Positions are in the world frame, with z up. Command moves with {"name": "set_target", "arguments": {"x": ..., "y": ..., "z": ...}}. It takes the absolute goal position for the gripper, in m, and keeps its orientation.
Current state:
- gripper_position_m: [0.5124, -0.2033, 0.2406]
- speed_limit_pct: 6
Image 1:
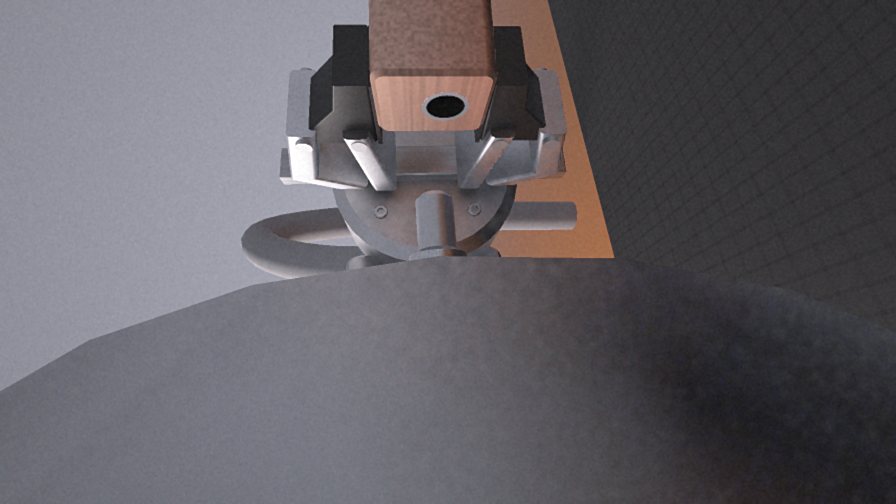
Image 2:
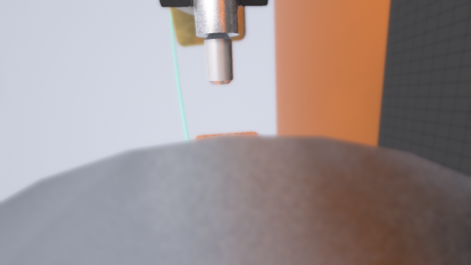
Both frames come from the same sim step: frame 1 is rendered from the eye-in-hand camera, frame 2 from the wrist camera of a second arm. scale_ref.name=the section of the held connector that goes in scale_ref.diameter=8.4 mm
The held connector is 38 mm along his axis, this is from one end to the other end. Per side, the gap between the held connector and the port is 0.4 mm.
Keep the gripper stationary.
{"name": "set_target", "arguments": {"x": 0.5124, "y": -0.2033, "z": 0.2406}}
